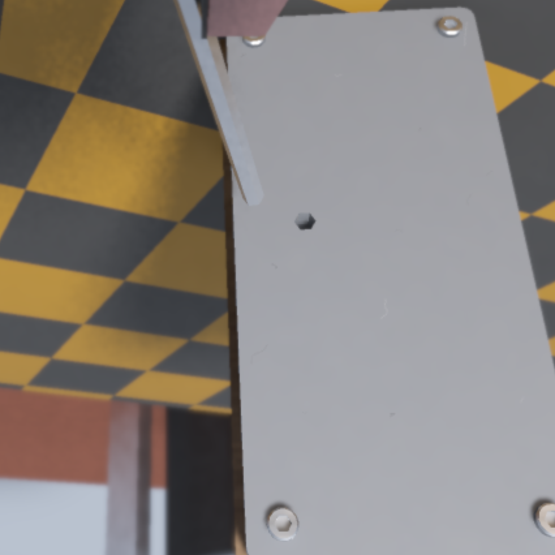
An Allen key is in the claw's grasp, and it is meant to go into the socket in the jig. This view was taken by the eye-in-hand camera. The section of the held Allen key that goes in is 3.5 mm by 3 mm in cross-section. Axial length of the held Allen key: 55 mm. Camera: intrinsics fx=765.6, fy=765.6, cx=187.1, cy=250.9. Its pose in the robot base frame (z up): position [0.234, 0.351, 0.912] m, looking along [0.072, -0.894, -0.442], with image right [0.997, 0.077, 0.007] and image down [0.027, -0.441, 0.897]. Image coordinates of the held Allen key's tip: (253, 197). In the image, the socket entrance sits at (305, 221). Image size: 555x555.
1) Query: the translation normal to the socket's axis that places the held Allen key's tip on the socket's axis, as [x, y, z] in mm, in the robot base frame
[9.3, 1.3, -2.4]

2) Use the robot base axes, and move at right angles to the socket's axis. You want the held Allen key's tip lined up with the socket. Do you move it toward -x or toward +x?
+x

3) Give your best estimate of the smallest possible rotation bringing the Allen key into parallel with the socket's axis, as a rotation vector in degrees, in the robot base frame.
[0, 0, -10]

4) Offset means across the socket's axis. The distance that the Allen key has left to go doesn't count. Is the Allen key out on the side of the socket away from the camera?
No

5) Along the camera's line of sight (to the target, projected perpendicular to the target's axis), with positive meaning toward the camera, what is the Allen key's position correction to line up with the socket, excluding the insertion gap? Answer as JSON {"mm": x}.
{"mm": -3.7}

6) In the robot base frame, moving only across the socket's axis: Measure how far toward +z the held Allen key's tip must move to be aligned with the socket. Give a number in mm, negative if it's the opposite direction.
-2.4

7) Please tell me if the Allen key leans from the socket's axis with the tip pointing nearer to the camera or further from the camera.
Further

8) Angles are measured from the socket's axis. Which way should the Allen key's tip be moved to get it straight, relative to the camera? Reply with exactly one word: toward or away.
toward

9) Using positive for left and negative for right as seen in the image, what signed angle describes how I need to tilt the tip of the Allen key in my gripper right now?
10°

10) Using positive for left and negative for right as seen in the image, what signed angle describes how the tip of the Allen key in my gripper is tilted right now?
-10°

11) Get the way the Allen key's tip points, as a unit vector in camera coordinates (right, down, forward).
[0.23, 0.42, 0.88]

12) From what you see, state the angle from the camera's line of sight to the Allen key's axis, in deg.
31

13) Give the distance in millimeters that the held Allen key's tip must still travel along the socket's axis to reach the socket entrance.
13.2 mm

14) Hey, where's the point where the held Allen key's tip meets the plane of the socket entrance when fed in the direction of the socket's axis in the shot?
(252, 235)
